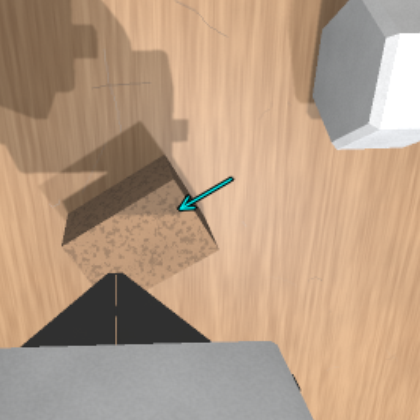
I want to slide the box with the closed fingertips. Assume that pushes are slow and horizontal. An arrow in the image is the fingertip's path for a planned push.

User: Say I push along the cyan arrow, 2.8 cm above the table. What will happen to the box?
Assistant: It slides along with almost no turn.
